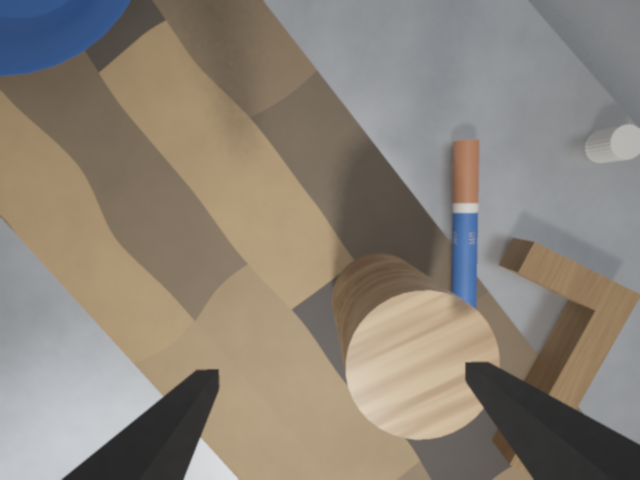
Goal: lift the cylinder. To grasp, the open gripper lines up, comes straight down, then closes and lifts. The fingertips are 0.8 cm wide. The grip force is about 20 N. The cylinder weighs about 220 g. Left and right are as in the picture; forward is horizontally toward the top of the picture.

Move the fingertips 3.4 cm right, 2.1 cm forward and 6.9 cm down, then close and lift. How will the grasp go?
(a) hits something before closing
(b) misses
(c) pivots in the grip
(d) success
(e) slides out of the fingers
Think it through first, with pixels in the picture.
Open fingertips: (314, 278) and (480, 274)
Their height above the table: 6.5 cm
Way in: clear.
The fingers overlap it by 4.6 cm from their tips.
They meet a corner or a slope.
That's too steep for friction to hold.
Answer: e
